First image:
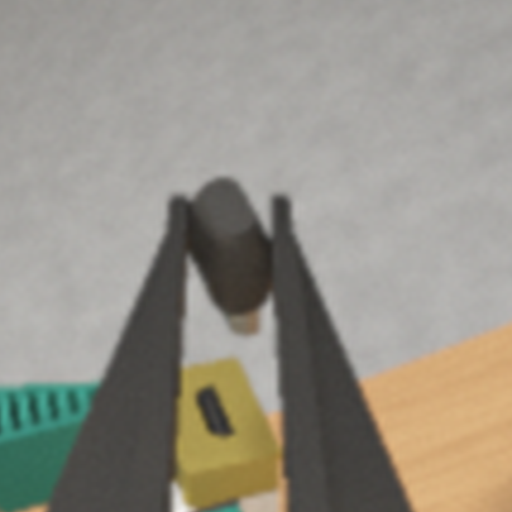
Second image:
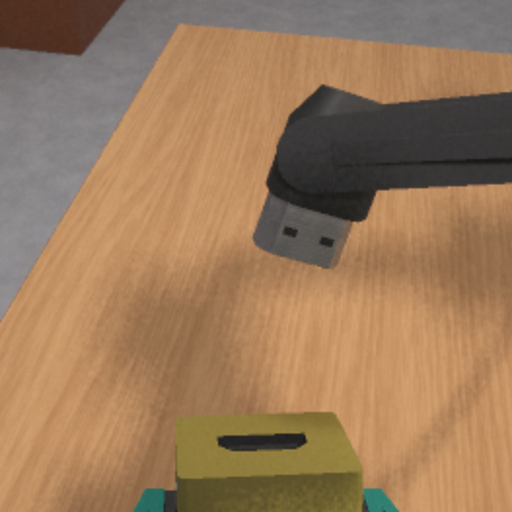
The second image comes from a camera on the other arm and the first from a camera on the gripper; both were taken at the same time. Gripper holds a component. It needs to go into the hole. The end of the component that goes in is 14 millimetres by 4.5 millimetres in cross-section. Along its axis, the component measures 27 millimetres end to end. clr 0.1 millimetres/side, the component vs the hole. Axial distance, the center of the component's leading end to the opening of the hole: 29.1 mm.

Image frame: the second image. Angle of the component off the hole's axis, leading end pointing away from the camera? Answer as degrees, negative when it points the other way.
4
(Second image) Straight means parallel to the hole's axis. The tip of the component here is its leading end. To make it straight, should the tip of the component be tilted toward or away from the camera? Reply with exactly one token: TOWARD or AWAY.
TOWARD
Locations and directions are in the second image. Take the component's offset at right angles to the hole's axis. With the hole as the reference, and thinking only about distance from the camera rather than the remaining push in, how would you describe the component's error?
Further from the camera than the target
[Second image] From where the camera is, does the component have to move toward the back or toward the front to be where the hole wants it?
front
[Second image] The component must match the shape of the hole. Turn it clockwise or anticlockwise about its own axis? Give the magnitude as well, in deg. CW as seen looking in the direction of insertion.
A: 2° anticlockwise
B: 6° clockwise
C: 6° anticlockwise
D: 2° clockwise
B
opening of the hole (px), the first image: (212, 411)
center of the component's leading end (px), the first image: (231, 304)
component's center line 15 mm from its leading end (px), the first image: (230, 251)
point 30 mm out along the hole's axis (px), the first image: (210, 282)
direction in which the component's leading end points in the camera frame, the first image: [0.02, 0.61, 0.79]
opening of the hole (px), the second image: (262, 442)
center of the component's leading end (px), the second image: (295, 256)
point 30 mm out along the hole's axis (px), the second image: (262, 254)
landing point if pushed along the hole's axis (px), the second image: (295, 434)
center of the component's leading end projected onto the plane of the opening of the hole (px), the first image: (232, 430)
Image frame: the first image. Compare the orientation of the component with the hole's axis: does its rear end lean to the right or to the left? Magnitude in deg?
1° left
